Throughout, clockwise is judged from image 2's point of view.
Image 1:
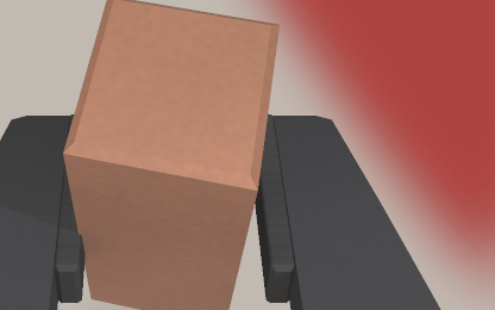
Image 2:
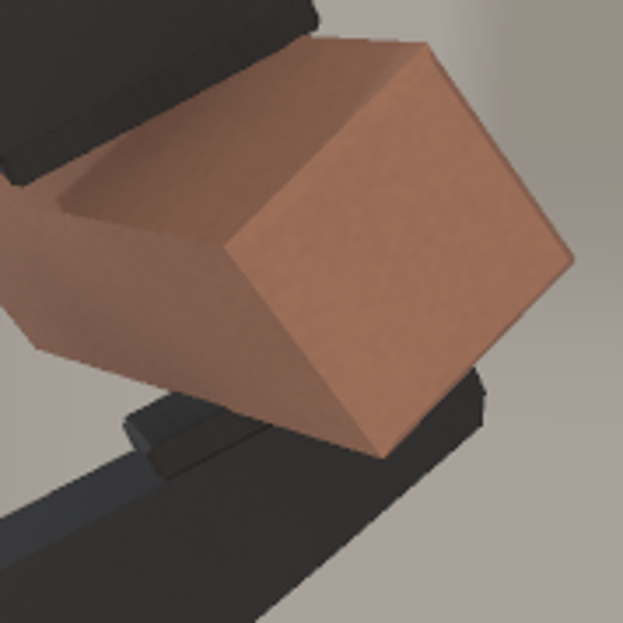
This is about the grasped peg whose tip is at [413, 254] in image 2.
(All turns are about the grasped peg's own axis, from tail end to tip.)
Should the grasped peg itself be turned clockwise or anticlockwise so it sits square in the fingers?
Clockwise

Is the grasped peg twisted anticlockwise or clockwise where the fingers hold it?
Anticlockwise
